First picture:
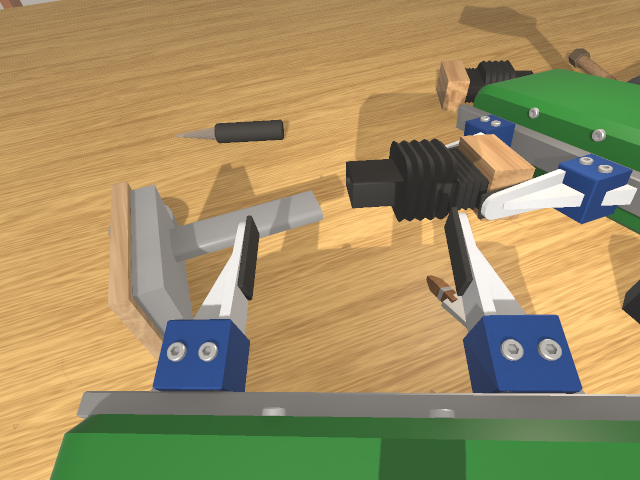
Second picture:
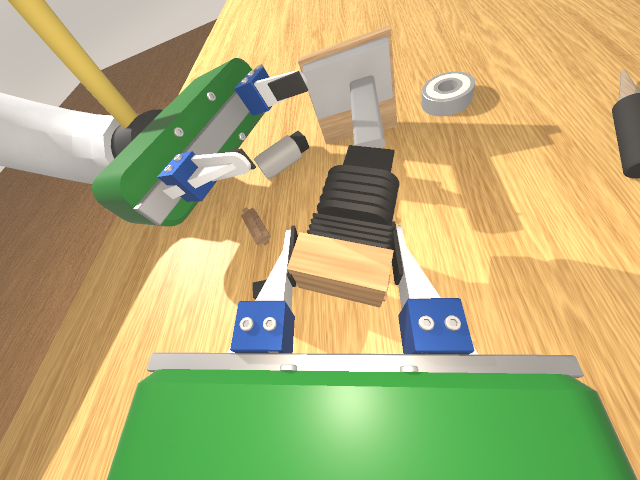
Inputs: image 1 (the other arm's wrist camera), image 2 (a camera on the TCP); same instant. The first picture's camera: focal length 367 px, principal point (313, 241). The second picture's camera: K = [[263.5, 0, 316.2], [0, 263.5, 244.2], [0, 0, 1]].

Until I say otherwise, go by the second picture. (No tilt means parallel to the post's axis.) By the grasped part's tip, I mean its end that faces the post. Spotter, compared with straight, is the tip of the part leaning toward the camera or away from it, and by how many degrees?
Toward the camera, 2°
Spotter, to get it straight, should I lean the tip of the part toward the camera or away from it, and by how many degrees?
Away from the camera, 2°
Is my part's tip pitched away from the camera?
No.
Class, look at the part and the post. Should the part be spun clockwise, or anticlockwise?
anticlockwise
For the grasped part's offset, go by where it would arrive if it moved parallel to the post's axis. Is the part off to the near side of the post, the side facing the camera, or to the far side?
near
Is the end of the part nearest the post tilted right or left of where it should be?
right
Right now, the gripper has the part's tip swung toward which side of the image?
Right
